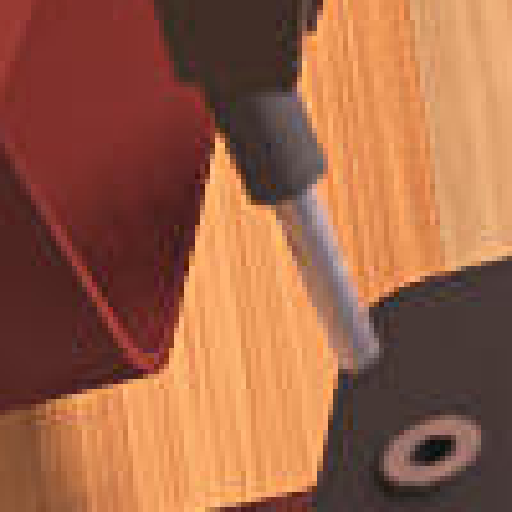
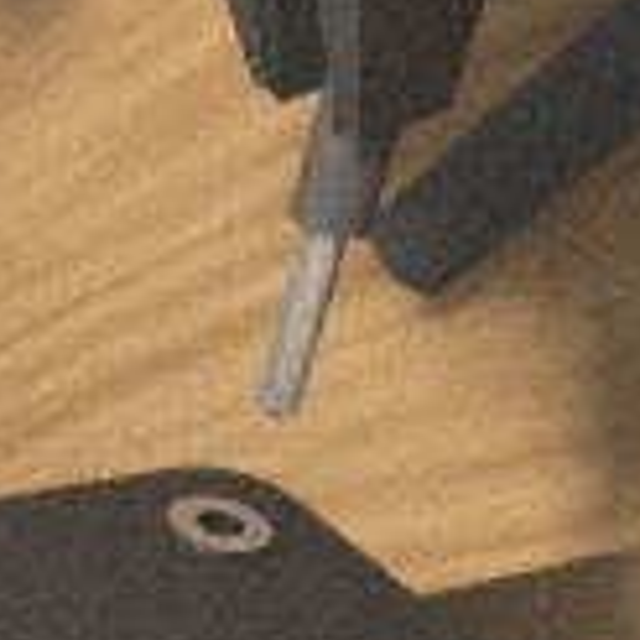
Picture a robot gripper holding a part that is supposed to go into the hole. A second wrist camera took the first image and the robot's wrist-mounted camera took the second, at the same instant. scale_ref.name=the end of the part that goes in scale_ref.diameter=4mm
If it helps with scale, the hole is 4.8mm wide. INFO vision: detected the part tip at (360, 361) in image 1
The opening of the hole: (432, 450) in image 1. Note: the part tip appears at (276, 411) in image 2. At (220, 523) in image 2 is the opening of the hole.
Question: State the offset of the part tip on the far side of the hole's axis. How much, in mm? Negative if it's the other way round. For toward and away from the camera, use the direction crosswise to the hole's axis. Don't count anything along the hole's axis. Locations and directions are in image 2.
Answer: 2
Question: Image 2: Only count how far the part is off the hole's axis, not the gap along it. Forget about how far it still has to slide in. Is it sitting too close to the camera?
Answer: No
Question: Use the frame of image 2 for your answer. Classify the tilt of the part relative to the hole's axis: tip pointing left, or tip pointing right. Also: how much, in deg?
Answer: 0°
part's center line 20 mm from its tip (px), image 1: (278, 158)
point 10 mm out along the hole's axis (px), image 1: (398, 363)
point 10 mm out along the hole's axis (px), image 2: (245, 426)
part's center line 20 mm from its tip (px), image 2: (335, 201)
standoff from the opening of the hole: 11 mm
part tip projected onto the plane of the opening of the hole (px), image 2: (247, 518)
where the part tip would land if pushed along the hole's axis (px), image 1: (400, 457)
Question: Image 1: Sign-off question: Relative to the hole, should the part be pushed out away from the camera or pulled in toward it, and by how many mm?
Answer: In toward the camera, 1 mm
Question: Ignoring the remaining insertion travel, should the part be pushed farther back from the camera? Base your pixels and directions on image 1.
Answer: No.
